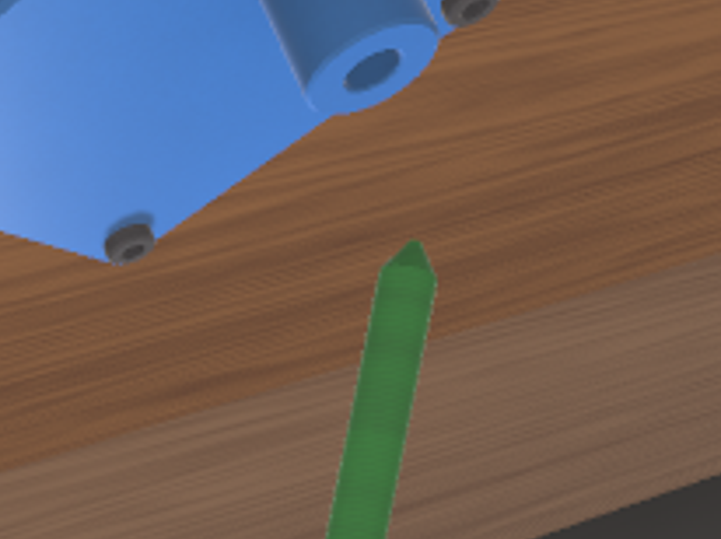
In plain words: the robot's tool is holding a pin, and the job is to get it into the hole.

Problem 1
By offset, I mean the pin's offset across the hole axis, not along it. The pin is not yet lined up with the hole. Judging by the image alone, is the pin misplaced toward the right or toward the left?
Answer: Toward the left

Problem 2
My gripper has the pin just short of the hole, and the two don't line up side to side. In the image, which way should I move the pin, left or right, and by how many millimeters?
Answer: Right, 3.3 mm

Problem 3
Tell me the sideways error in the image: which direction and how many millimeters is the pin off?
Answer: Left, 3.3 mm

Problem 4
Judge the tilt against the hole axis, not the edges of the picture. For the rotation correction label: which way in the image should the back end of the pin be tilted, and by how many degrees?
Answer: Right, 35°

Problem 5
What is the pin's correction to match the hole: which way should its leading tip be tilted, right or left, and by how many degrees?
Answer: Left, 35 degrees

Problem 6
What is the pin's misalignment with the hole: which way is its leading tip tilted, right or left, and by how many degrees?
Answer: Right, 35 degrees
